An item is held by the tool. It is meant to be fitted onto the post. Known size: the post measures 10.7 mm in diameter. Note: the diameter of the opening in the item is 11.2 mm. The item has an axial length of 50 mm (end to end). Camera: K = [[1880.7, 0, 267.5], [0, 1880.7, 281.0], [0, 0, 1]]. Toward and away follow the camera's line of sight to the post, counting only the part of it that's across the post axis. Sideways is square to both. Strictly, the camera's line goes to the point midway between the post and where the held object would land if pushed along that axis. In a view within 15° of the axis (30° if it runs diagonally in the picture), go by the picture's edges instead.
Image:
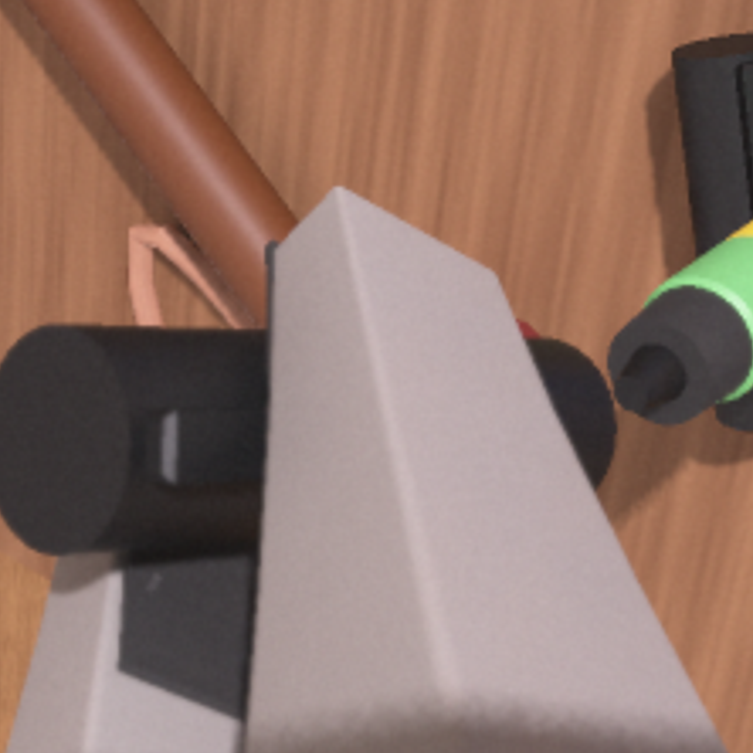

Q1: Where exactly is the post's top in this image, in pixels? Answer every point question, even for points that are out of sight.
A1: [630, 394]

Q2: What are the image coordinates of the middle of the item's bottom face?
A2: [544, 425]

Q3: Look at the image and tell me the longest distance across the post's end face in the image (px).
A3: 39 px

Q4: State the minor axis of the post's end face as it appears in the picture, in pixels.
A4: 31 px

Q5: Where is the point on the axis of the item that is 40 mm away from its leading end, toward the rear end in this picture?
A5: [172, 436]

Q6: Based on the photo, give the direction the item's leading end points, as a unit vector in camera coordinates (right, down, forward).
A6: [0.70, 0.04, 0.71]

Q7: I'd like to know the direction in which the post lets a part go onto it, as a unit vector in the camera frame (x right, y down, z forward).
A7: [0.62, -0.32, 0.72]

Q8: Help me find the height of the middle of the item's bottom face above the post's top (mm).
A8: 11 mm

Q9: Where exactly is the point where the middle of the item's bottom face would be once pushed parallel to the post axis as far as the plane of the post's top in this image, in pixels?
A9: [612, 375]

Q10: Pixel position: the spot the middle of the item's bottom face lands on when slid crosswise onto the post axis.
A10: [562, 445]

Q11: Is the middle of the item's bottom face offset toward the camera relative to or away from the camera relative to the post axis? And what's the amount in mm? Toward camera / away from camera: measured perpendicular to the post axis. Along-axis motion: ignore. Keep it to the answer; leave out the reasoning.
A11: 0 mm

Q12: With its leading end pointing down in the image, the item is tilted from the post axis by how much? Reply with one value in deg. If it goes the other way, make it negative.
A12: 20

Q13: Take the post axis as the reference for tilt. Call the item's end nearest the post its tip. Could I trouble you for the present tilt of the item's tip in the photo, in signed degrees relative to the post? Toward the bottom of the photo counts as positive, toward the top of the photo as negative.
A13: +20°

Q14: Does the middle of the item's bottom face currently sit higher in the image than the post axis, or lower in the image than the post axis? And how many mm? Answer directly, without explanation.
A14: Higher, 2 mm
